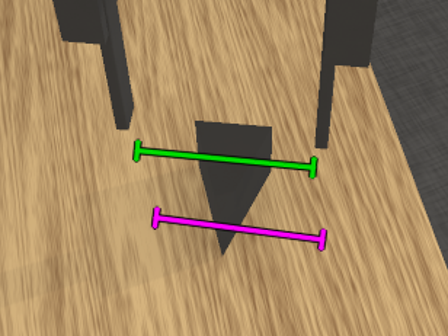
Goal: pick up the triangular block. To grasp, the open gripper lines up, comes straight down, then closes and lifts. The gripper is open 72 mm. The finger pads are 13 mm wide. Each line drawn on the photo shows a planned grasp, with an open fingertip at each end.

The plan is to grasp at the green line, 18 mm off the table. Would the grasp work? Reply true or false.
true
